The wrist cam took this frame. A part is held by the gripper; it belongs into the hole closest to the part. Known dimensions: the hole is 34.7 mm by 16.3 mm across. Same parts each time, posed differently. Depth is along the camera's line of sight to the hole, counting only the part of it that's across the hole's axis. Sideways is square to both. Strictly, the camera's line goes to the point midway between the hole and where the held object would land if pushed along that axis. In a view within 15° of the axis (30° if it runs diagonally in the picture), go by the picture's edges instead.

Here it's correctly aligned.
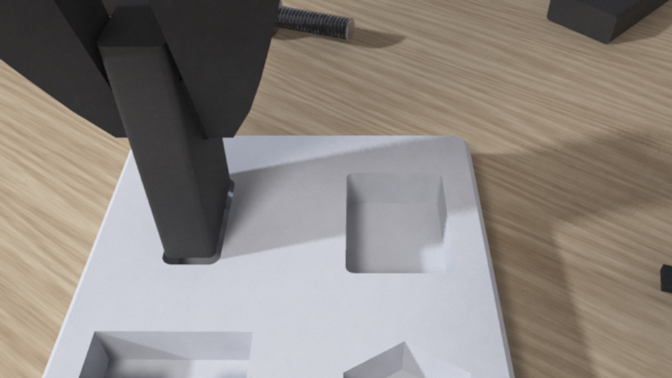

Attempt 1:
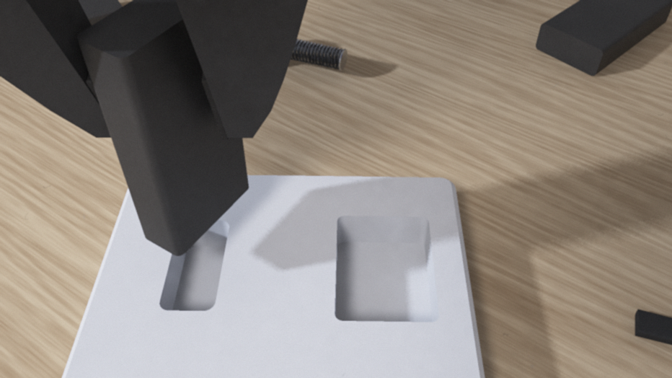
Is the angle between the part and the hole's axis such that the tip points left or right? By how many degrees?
0 degrees
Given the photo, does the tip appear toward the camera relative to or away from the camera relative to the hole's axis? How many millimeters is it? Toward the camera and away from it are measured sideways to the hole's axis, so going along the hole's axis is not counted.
Away, 5.5 mm
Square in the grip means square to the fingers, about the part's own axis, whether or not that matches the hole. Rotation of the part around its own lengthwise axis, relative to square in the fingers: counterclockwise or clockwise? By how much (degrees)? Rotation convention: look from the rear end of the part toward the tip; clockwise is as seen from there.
Clockwise, 31 degrees
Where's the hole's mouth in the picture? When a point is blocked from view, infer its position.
(196, 262)

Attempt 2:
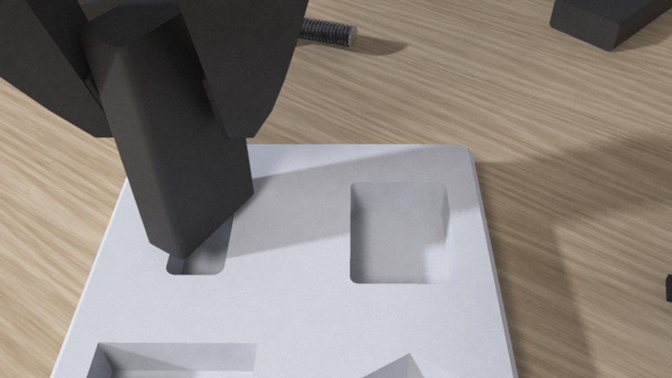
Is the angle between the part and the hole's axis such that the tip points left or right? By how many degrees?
0 degrees
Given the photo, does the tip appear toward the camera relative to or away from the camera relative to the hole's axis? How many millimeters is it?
Away, 2.1 mm
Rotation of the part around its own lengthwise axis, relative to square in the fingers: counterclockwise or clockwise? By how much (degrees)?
Clockwise, 32 degrees
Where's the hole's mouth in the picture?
(204, 228)

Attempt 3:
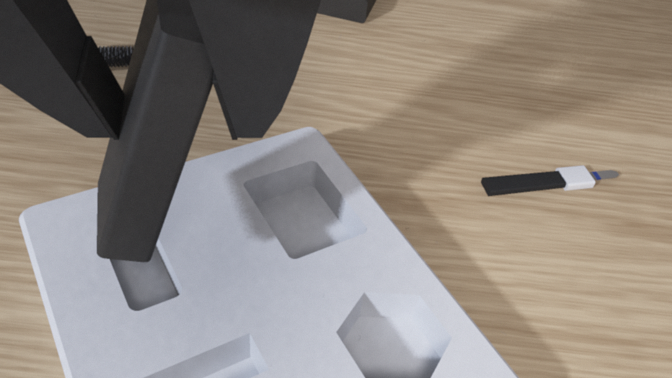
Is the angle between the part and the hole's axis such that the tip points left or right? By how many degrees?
Left, 21 degrees
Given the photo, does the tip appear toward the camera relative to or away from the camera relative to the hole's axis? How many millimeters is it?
Toward, 3.4 mm
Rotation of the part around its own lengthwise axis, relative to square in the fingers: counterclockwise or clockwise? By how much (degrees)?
Counterclockwise, 18 degrees
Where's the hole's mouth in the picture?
(140, 262)

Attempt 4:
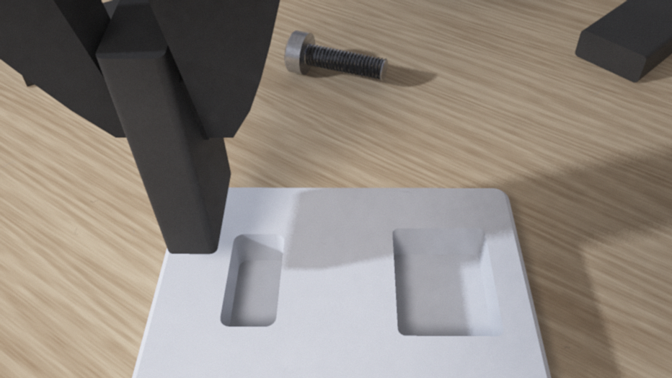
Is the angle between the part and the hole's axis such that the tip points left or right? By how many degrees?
Right, 1 degree
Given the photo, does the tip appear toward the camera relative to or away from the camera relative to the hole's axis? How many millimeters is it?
Away, 14.9 mm
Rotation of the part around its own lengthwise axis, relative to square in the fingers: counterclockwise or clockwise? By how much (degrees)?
0 degrees
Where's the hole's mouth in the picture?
(253, 277)

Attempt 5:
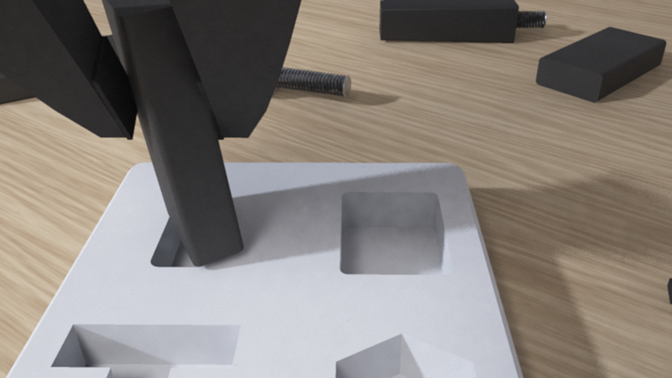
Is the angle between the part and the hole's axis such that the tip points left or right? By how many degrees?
Right, 5 degrees
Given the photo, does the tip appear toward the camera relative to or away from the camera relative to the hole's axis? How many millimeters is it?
Toward, 3.5 mm
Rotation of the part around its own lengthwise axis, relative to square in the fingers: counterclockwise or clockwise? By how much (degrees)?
Counterclockwise, 28 degrees
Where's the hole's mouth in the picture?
(192, 228)

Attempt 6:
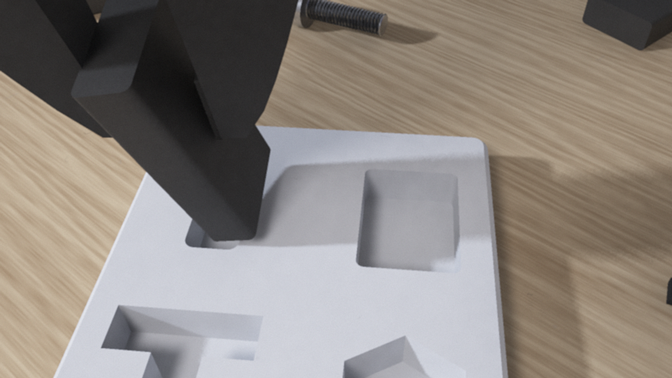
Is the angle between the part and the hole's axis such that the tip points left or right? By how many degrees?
Right, 17 degrees
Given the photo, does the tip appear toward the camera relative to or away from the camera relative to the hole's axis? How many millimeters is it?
Toward, 3.7 mm
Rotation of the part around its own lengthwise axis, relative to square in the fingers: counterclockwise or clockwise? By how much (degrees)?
Clockwise, 5 degrees
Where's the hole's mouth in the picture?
(223, 205)

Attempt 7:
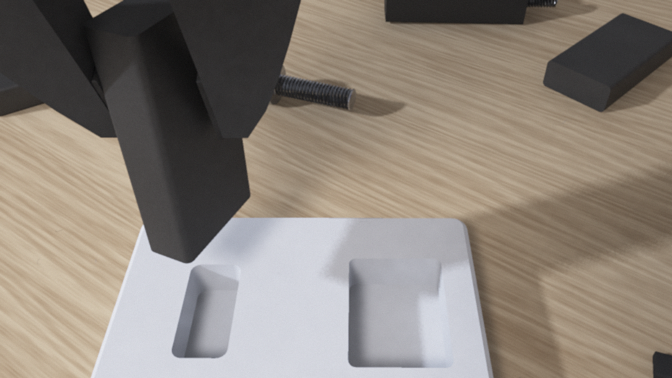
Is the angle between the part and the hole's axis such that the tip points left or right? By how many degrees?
Left, 1 degree
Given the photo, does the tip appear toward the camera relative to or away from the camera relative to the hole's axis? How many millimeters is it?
Away, 10.7 mm
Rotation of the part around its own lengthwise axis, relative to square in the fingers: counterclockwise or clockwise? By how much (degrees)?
Clockwise, 24 degrees
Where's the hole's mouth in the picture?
(208, 308)
